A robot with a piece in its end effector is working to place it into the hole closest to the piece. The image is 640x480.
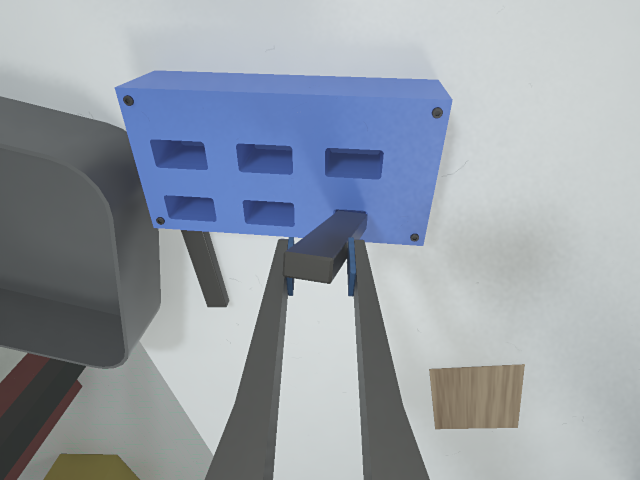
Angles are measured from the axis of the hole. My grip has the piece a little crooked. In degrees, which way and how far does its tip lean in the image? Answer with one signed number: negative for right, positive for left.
-8.9°
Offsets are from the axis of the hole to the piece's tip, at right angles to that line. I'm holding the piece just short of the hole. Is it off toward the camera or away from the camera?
It's off toward the camera.
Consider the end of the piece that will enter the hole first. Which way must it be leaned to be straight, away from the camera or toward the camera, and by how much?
Toward the camera, 20.2°
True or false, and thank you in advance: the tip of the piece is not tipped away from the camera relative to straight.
False
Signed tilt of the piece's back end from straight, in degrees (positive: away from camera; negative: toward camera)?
-20.2°
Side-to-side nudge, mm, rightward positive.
-1 mm
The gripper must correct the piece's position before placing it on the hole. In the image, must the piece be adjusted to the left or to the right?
To the left
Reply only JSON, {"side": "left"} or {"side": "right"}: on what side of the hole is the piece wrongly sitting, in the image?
{"side": "right"}
